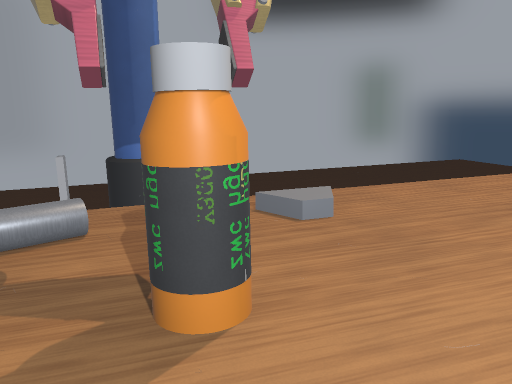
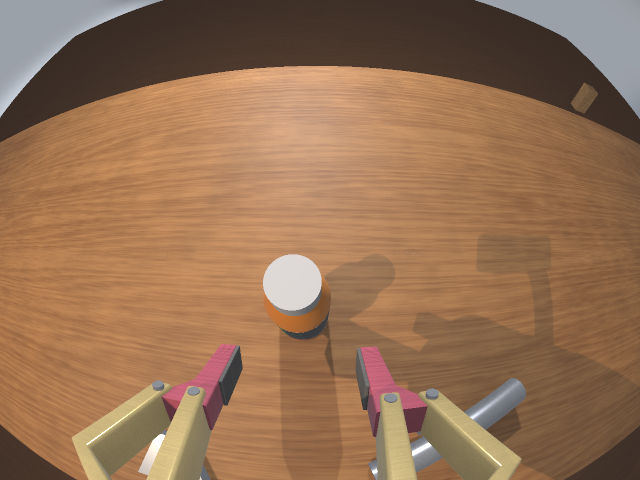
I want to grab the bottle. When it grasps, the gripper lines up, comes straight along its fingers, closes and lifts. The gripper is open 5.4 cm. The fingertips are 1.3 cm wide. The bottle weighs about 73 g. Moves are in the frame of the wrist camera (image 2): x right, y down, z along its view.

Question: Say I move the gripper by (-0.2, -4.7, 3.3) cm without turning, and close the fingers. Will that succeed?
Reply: Yes

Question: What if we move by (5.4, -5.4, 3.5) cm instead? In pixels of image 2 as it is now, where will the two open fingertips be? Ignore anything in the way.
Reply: (349, 242) and (438, 242)

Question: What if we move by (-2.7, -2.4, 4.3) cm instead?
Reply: (216, 290) and (302, 293)

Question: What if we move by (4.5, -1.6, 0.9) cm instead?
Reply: (336, 321) and (441, 316)

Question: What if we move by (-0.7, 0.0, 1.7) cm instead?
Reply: (237, 343) and (339, 346)
